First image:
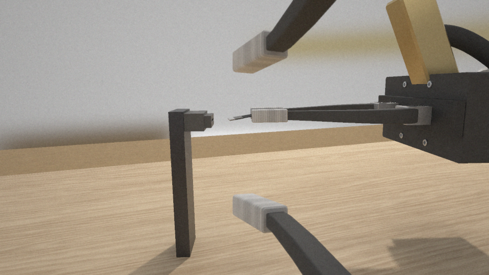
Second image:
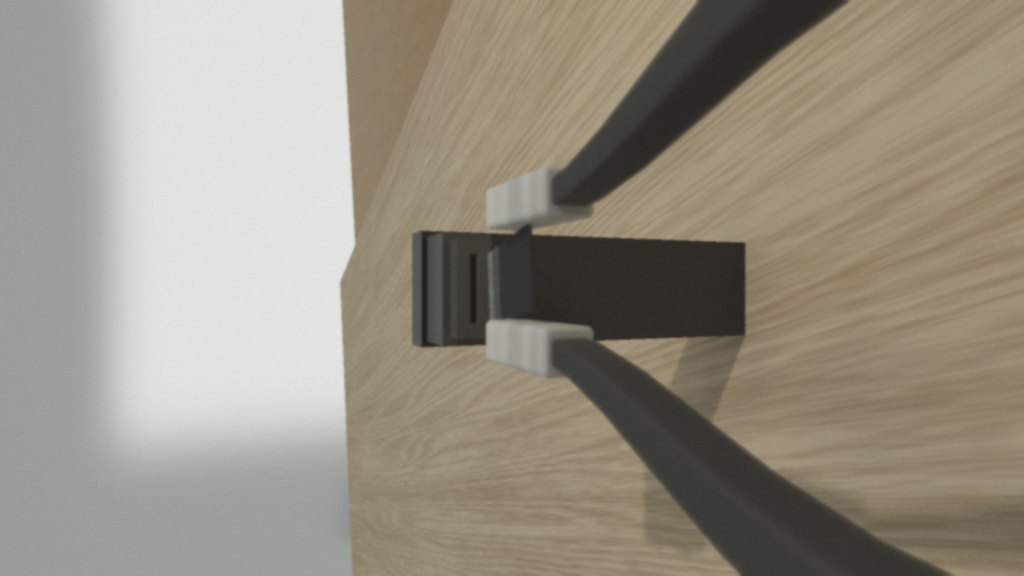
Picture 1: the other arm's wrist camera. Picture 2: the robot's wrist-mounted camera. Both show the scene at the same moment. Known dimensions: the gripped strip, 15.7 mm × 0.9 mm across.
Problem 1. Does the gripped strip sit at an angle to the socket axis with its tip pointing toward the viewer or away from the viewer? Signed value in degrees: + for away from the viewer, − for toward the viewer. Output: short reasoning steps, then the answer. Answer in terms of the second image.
Tip at (491, 289)
30 mm back along its center line: (528, 268)
If it were straight, that would be at (552, 289)
The difference has a component of 22.6 px toward the viewer
At about 5.18 px/mm, that's 22.6 / 5.18 = 4.4 mm
Its tail end leans asin(4.4 / 30) = 8° that way, so its tip points away from the viewer
Final answer: +8
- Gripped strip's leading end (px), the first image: (228, 119)
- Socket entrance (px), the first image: (212, 120)
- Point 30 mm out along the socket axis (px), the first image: (252, 119)
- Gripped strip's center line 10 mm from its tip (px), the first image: (241, 117)
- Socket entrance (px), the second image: (474, 289)
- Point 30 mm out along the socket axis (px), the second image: (525, 289)
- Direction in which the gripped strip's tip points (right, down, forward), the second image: [-0.25, 0.12, 0.96]
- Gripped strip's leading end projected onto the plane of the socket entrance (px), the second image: (472, 289)
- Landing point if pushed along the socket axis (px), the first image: (212, 119)
